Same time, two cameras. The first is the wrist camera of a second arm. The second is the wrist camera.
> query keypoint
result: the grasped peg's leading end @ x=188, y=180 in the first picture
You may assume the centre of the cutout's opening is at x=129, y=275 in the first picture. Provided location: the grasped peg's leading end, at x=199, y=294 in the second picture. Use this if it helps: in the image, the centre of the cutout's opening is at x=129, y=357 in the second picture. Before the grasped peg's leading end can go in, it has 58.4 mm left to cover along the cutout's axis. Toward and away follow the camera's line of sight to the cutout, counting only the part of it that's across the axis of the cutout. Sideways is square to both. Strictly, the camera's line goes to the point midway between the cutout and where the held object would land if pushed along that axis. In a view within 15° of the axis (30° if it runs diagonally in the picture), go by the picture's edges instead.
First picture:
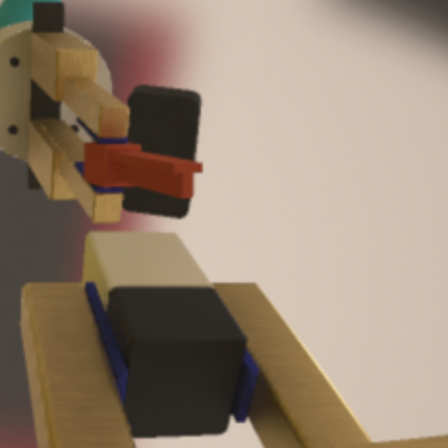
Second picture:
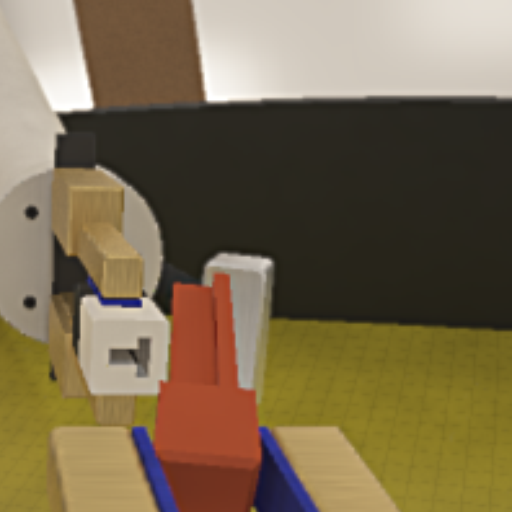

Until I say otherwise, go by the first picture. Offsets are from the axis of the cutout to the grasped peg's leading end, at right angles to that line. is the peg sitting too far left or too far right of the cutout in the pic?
too far right
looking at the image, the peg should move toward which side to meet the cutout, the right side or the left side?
the left side
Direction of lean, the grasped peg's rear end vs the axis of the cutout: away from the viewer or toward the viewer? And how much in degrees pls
1° away
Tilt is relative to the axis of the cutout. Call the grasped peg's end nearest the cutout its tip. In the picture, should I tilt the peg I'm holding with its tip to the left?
Yes
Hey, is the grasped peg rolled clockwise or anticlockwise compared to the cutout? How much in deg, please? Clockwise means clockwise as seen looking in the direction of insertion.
0°
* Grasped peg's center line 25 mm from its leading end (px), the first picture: x=147, y=171
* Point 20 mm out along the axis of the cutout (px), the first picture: x=111, y=237
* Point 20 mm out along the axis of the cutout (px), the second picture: x=143, y=383
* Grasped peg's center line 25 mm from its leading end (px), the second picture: x=201, y=363
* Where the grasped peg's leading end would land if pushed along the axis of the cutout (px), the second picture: x=143, y=238
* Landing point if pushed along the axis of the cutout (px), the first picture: x=264, y=268
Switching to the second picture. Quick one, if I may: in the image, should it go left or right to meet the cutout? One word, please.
left
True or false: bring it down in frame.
True
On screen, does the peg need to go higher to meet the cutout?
No
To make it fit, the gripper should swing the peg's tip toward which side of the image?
Left
